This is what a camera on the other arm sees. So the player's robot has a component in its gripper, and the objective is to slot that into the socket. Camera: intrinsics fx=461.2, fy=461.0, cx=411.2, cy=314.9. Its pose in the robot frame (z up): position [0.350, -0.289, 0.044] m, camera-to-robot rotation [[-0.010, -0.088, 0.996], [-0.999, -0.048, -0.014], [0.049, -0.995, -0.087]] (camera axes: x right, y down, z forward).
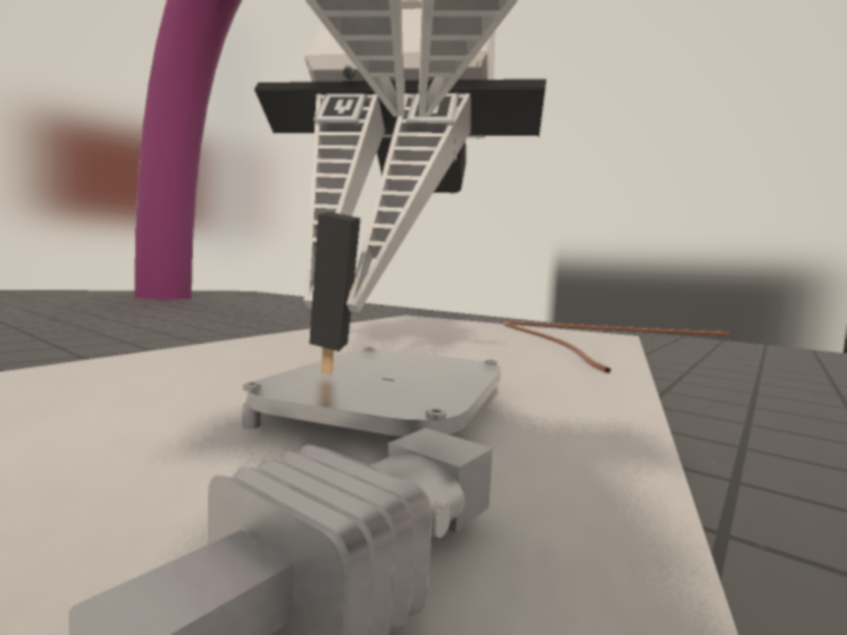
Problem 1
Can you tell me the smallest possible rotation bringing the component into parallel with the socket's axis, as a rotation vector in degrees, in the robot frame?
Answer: [-5, 16, 0]
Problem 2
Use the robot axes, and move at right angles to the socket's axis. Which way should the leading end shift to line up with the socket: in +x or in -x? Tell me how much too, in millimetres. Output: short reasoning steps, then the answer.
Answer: Move right ≈ 19.5 mm, along [0.10, -1.00, 0.00]
Move away from the camera ≈ -1.0 mm, along [1.00, 0.10, 0.00]
x: 19.5 × 0.1 + -1.0 × 1.0 = 1.0 mm
So: 1.0 mm +x
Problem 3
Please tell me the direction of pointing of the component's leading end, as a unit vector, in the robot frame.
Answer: [0.28, 0.09, -0.96]
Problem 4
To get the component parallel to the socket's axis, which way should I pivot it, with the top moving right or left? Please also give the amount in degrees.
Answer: 4° left
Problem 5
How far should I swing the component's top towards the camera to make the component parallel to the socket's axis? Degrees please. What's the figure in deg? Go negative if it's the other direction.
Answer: -17
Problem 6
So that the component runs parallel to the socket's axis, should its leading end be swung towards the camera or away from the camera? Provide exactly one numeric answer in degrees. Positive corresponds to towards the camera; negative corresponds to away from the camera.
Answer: 17
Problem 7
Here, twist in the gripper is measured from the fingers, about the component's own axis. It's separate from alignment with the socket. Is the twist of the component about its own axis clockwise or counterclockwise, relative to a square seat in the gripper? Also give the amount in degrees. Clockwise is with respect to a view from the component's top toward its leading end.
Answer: Hard to tell from this view: probably between 29° clockwise and 21° counterclockwise. A closer look or another angle would help.
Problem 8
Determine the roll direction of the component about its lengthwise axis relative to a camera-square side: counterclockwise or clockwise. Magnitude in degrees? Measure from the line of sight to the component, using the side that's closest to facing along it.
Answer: Unclear from this view: probably between 32° clockwise and 18° counterclockwise. A closer look or another angle would help.
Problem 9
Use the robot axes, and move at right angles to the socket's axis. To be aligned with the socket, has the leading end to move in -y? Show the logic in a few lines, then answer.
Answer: Move right ≈ 19.5 mm, along [0.10, -1.00, 0.00]
Move away from the camera ≈ -1.0 mm, along [1.00, 0.10, 0.00]
y: 19.5 × -1.0 + -1.0 × 0.1 = -19.6 mm
So: Yes
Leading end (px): x=326, y=373
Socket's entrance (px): x=388, y=379
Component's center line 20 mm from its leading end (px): x=331, y=315
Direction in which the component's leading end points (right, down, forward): [-0.14, 0.92, 0.36]
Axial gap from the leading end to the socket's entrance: 1.3 mm
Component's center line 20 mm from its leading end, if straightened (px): x=328, y=310
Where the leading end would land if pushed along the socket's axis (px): x=326, y=377
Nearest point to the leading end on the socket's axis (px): x=388, y=375
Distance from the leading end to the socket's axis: 19.6 mm
